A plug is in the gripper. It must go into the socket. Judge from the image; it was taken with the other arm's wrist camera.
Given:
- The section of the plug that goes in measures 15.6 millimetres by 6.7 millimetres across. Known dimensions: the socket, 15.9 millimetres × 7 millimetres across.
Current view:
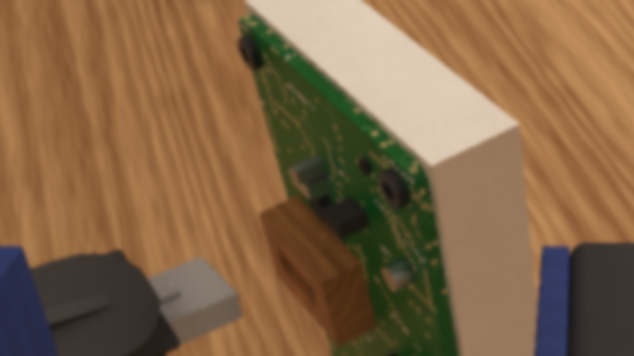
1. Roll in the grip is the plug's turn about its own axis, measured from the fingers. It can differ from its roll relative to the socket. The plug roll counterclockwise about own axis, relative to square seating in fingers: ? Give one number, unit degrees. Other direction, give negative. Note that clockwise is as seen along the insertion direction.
23
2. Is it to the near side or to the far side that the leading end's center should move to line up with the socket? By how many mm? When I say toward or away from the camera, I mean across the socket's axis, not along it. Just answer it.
Near side, 1.3 mm
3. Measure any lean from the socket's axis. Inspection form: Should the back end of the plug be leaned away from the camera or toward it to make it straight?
The back end should be leaned 8° away from the camera.
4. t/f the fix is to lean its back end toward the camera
false
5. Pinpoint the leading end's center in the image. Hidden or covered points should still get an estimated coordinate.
x=221, y=286
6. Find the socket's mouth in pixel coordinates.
x=298, y=279
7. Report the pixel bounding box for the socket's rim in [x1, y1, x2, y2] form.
[276, 246, 319, 313]
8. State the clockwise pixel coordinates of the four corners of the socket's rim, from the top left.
x=276, y=246, x=312, y=288, x=319, y=313, x=284, y=271
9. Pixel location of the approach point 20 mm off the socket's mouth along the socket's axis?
x=206, y=324
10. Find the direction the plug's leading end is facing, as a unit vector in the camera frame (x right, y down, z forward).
[0.75, -0.38, 0.55]
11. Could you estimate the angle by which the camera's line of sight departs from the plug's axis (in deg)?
73°
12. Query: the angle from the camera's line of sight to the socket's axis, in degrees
78°
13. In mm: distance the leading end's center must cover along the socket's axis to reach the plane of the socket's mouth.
13.8 mm
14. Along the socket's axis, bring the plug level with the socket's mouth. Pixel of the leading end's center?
x=284, y=256
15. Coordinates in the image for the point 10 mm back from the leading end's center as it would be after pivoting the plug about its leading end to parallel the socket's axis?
x=174, y=309
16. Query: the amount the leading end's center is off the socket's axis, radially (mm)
5.6 mm
